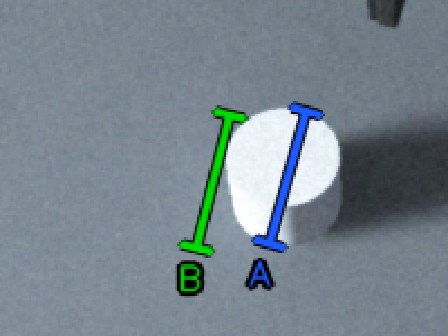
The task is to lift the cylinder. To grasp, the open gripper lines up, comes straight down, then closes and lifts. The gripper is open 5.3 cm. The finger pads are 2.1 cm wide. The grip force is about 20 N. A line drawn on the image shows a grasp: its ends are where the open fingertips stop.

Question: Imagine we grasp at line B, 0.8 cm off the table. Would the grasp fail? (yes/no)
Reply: yes
